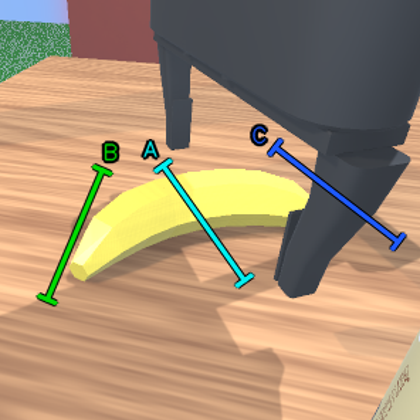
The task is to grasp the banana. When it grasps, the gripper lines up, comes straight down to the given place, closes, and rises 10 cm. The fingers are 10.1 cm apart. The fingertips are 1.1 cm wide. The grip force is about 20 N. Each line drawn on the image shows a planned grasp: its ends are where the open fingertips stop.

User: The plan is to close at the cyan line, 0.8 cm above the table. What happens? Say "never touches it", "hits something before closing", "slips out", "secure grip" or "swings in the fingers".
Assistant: secure grip
